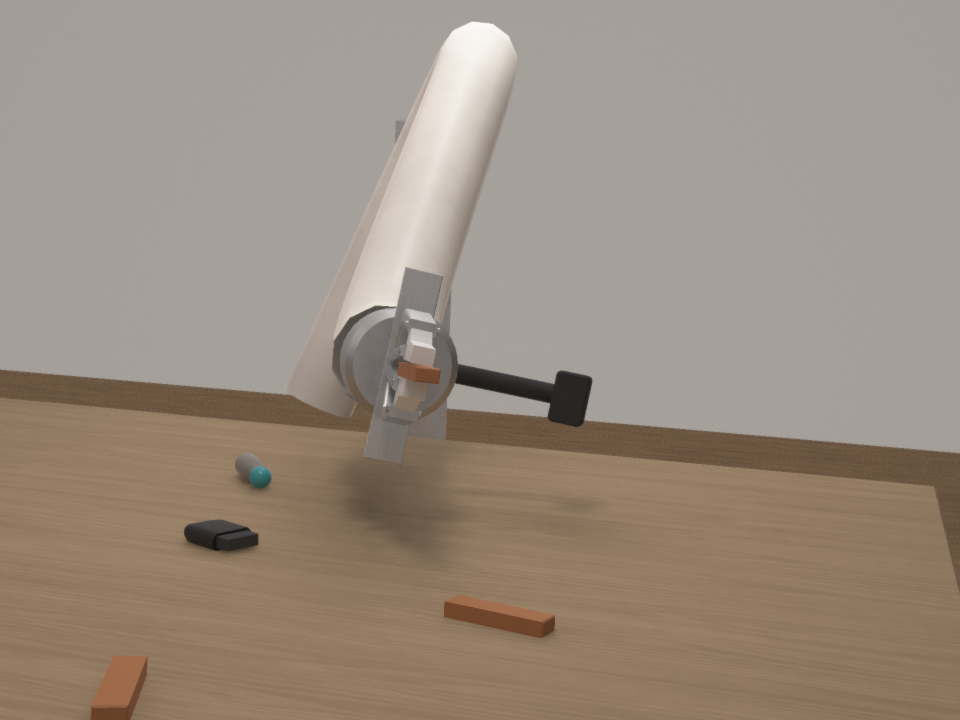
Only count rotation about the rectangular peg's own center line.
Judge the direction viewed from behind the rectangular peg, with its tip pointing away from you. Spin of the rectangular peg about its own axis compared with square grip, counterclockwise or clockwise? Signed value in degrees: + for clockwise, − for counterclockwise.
5.5
